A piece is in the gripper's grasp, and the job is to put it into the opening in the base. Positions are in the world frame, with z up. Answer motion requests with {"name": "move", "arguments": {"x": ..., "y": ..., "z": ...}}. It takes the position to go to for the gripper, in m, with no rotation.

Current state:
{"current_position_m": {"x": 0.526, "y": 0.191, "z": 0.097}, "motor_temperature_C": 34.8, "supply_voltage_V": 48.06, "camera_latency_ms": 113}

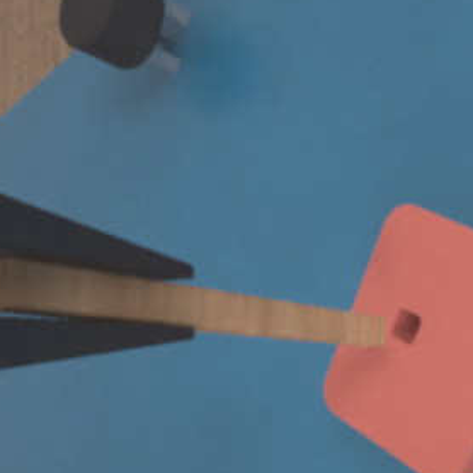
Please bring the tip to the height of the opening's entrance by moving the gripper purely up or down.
{"name": "move", "arguments": {"x": 0.526, "y": 0.191, "z": 0.087}}
